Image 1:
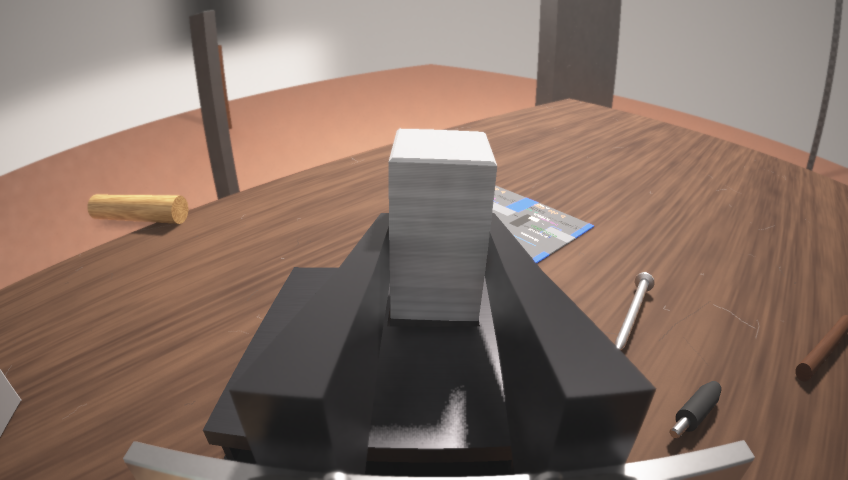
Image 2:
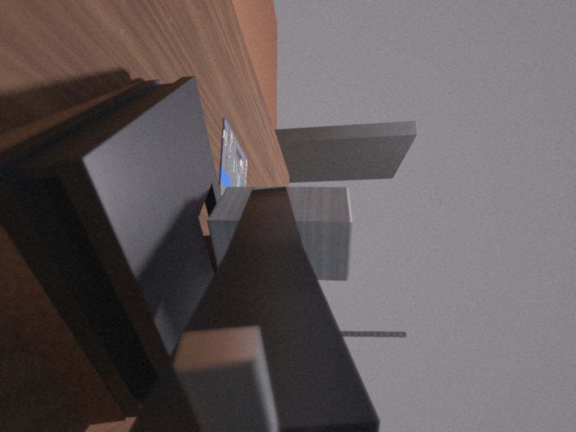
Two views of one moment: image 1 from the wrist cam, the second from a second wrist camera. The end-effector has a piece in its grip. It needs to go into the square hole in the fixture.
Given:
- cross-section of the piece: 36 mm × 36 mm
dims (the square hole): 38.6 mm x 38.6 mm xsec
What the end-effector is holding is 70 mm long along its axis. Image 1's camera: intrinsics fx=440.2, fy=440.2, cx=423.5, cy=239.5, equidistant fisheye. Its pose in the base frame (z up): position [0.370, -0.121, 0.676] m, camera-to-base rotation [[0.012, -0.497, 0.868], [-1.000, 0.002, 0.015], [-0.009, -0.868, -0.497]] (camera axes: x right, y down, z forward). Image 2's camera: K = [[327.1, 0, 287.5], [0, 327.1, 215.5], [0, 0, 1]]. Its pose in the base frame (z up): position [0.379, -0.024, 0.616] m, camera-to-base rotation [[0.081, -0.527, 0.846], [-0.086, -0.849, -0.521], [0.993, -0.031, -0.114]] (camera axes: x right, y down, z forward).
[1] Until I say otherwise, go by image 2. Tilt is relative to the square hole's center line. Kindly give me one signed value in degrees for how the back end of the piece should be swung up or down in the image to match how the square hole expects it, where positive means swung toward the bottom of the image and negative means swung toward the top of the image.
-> -6.0°

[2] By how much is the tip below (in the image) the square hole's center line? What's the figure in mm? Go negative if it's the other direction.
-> 1.3

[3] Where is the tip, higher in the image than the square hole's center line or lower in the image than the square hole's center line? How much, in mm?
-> lower, 1.3 mm

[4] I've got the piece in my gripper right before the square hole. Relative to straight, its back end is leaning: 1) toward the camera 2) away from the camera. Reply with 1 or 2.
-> 1

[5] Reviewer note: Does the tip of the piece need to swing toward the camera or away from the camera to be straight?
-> The tip needs to swing 5.4° toward the camera.

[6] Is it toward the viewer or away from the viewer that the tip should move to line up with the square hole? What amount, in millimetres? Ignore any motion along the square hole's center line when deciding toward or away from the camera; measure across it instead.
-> away, 0.9 mm
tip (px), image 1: (434, 295)
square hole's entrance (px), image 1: (433, 302)
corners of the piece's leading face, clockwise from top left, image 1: (399, 272), (470, 274), (475, 321), (393, 318)
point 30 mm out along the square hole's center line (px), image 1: (433, 241)
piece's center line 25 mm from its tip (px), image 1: (437, 247)
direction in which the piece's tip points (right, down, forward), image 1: [-0.03, 0.86, 0.51]
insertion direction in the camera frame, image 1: [0.01, 0.92, 0.39]
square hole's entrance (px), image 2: (213, 228)
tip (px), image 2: (221, 230)
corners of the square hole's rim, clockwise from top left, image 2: (212, 182), (224, 236), (214, 277), (198, 217)
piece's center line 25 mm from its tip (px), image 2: (265, 230)
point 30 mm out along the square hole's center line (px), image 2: (266, 223)
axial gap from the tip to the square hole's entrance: 4.7 mm
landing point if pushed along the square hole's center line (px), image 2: (213, 230)
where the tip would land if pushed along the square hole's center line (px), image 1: (434, 304)
